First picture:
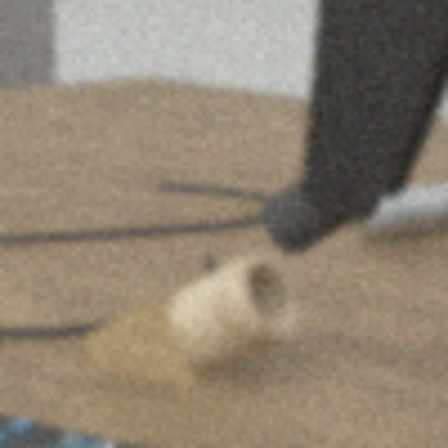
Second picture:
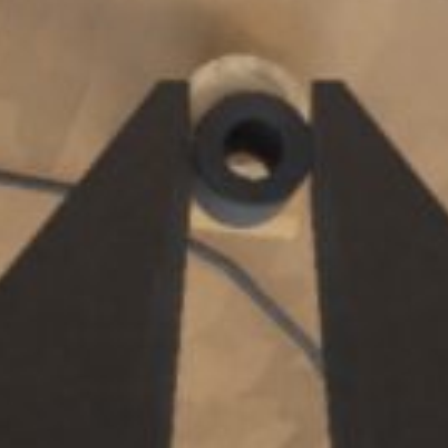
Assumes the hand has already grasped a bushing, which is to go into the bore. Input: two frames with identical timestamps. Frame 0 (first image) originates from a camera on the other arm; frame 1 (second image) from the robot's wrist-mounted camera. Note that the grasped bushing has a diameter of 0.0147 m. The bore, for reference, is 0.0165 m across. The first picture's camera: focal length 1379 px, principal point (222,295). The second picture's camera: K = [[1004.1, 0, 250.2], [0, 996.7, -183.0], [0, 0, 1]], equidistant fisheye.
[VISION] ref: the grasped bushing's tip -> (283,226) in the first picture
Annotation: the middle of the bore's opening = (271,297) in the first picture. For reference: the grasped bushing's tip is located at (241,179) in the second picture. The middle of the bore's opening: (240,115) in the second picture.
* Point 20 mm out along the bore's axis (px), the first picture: (341,263)
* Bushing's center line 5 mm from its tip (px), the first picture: (299,216)
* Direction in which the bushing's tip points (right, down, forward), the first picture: [-0.70, 0.41, 0.59]
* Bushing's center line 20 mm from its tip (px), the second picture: (251,153)
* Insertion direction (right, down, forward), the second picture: [0.00, 0.56, 0.83]
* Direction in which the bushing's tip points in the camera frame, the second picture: [-0.07, 0.50, 0.86]
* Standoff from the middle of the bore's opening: 11.9 mm
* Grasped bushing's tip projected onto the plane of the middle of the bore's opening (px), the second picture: (242,196)
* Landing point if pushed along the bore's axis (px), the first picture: (242,247)

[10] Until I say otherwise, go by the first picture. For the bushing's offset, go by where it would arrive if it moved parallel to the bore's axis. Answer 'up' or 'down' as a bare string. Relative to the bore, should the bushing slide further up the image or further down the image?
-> down

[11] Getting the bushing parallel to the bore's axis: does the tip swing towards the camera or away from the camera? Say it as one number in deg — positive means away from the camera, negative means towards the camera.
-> -4

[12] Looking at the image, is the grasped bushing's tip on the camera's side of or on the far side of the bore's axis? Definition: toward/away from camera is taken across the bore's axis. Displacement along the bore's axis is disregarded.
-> Camera's side

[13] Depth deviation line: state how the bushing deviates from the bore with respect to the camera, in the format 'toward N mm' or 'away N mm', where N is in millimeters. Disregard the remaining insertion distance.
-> toward 1.6 mm
